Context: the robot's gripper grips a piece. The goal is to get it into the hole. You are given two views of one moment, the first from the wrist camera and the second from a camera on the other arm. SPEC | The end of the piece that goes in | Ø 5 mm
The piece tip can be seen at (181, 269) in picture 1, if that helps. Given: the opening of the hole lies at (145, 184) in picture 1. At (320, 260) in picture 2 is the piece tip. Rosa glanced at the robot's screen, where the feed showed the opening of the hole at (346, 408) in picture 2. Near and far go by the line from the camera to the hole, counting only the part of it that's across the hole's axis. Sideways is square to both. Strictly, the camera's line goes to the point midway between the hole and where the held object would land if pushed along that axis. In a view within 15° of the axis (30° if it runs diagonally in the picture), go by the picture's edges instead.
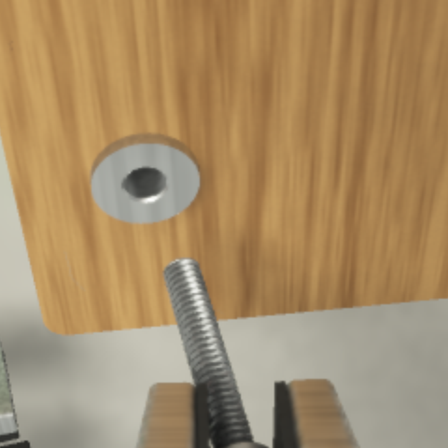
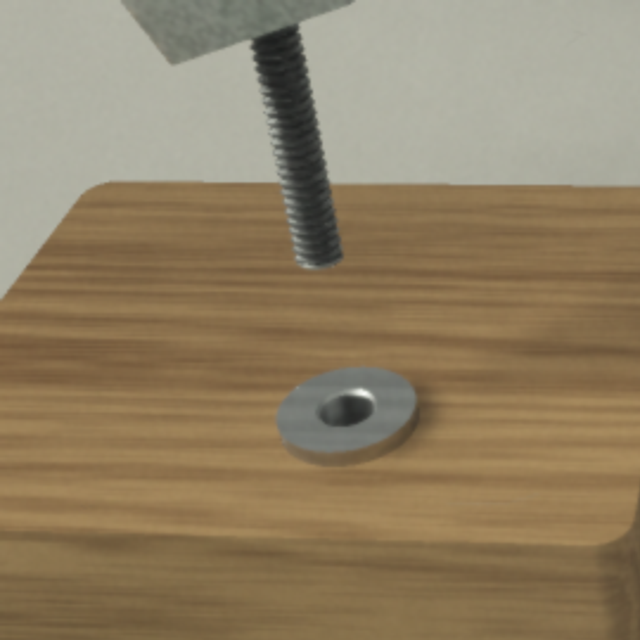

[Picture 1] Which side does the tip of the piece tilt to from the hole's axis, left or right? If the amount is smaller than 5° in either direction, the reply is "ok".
Left

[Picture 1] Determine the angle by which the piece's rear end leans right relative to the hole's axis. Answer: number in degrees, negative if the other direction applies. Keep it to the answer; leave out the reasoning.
8
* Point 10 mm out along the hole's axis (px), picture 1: (149, 237)
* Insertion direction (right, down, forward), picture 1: [-0.02, -0.80, 0.59]
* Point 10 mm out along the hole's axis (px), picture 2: (325, 332)
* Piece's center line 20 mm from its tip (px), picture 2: (280, 64)
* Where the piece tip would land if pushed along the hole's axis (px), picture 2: (355, 387)
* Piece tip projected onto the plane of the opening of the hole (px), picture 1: (172, 181)
